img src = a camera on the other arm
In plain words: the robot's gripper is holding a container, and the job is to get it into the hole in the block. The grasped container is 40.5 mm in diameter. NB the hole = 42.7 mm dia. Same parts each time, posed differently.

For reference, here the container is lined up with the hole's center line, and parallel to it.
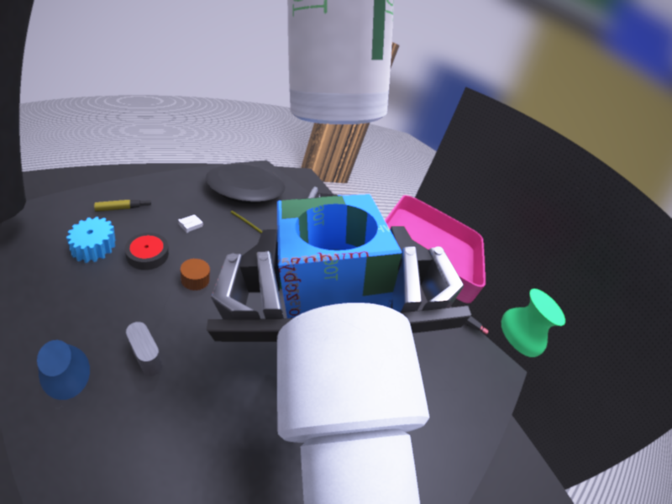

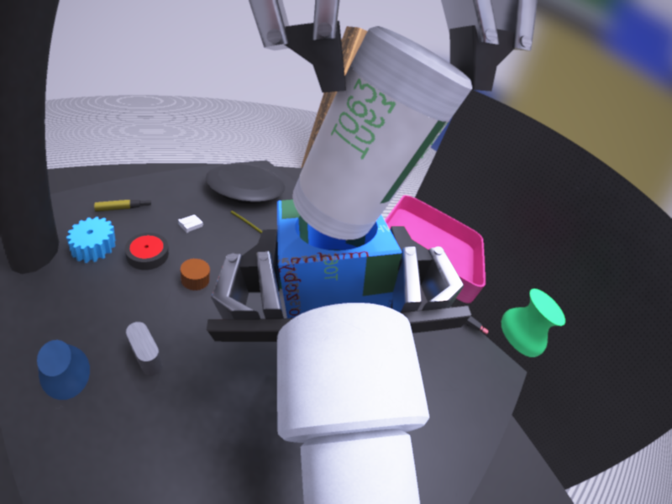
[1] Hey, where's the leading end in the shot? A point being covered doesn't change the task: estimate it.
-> (332, 208)
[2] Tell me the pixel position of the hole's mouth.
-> (336, 224)
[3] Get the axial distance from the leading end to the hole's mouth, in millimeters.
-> 13

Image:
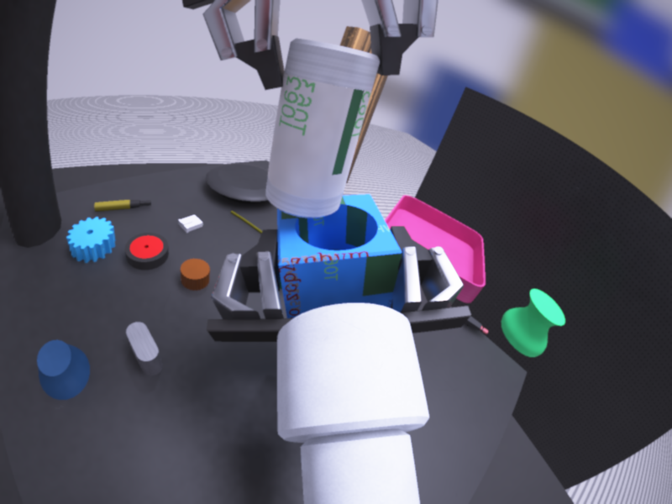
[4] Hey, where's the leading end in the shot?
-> (302, 199)
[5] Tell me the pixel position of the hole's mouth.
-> (336, 224)
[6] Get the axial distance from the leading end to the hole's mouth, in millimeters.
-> 7

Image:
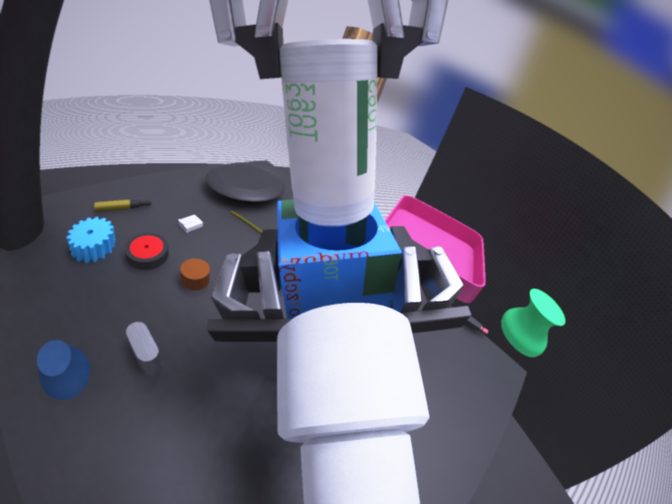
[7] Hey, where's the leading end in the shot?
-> (334, 207)
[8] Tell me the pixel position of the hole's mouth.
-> (336, 224)
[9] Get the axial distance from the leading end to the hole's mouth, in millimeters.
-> 8

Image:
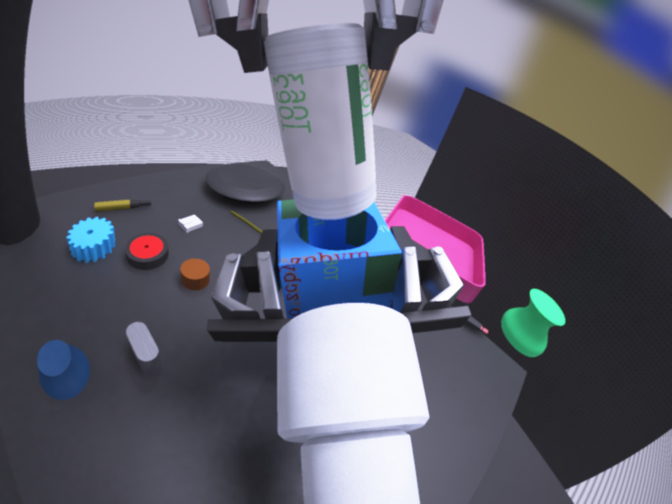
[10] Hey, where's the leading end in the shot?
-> (335, 199)
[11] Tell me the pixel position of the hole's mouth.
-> (336, 224)
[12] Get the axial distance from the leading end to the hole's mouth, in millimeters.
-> 13

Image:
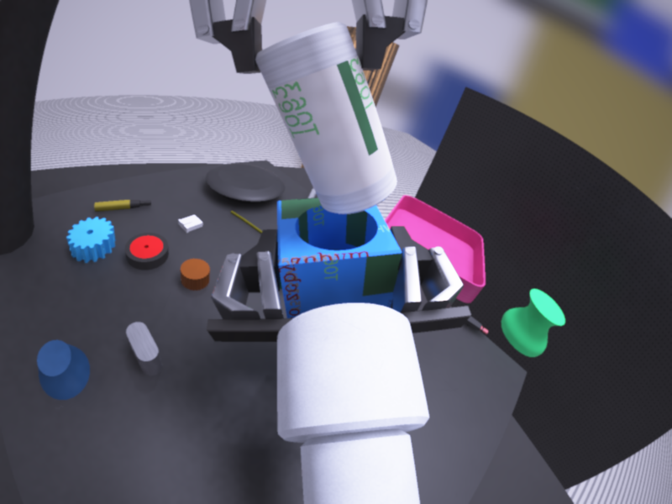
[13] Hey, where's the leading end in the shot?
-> (359, 192)
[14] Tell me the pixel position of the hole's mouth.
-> (336, 224)
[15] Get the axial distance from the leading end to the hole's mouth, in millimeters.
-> 15

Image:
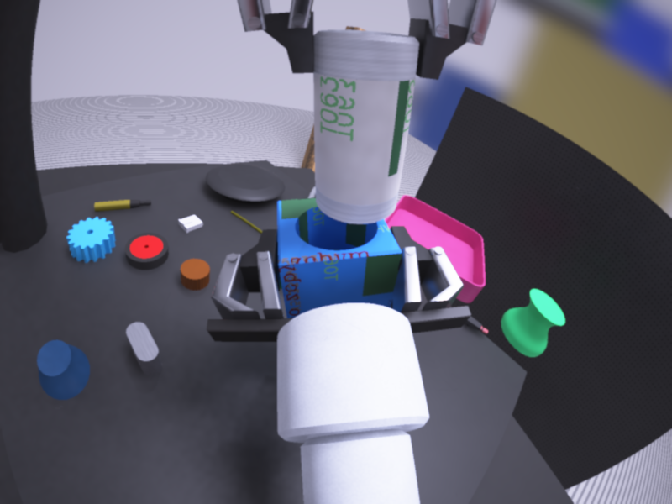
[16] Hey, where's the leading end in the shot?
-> (356, 201)
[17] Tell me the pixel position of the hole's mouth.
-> (336, 224)
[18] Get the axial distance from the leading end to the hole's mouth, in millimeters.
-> 12

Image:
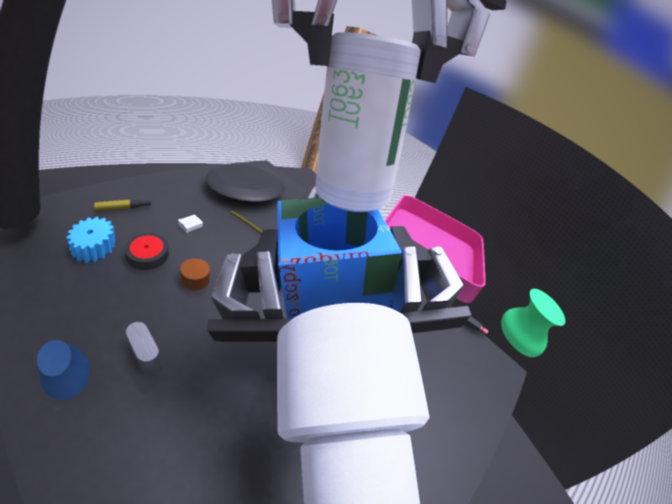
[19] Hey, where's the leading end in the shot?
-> (352, 194)
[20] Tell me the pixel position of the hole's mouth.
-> (336, 224)
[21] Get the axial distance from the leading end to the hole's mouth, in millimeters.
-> 10
